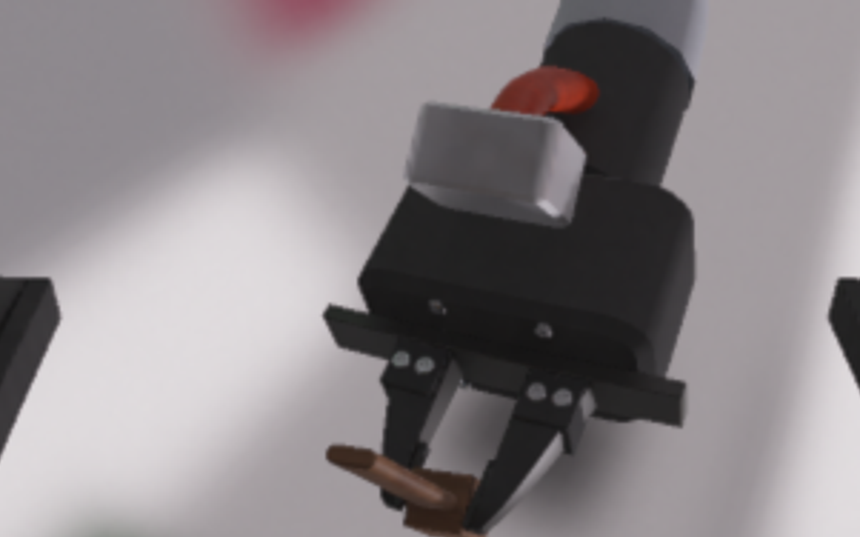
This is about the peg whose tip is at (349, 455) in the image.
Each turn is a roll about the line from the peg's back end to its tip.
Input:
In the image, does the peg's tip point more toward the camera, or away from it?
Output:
toward
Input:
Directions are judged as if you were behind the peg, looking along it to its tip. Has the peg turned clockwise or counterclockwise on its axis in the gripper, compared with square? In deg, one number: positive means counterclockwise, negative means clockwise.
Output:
-7
